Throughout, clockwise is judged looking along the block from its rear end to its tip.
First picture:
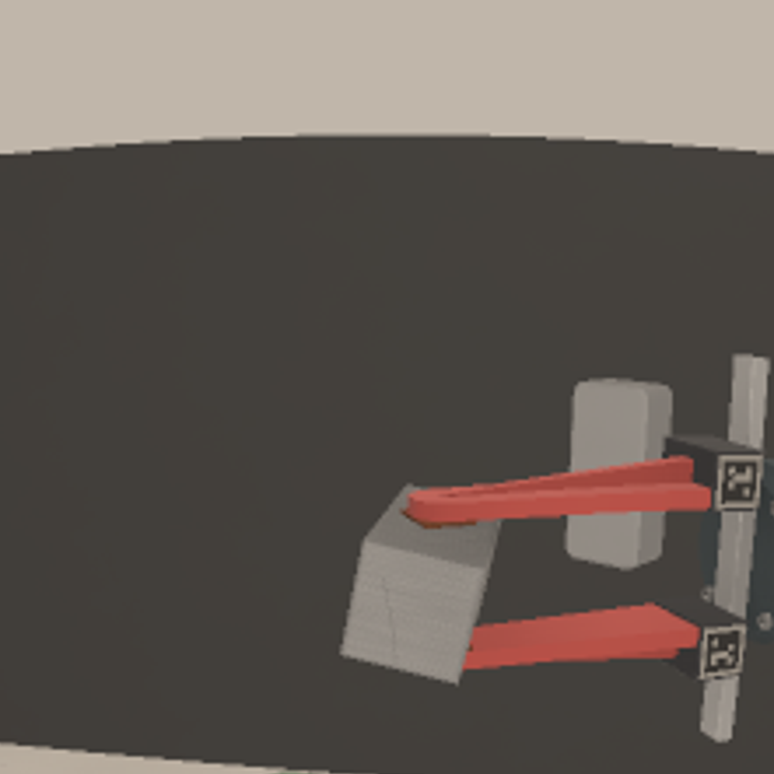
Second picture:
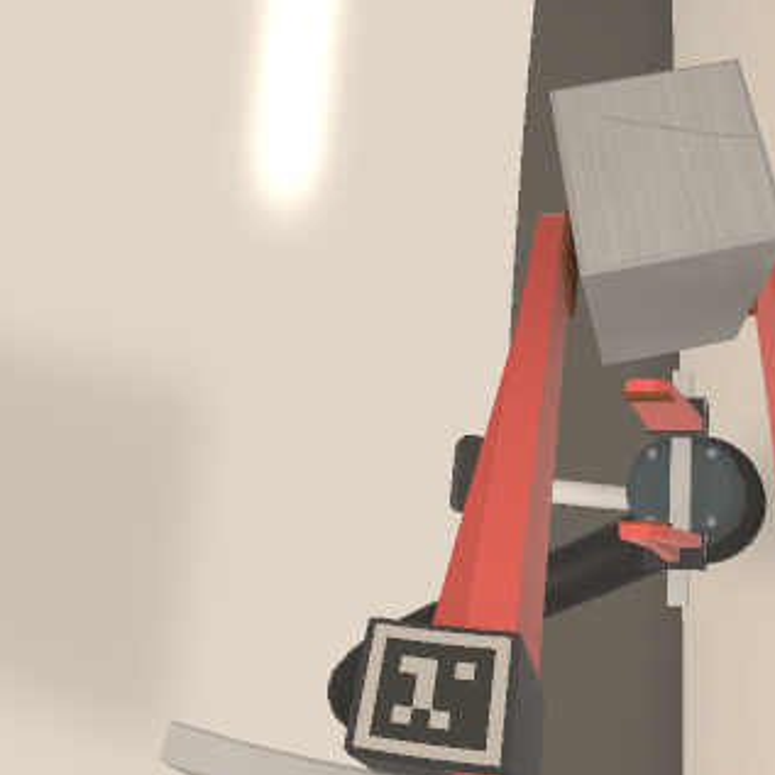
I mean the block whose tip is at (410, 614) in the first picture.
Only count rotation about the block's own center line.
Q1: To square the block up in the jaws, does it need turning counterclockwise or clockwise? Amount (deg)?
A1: clockwise, 11.1°
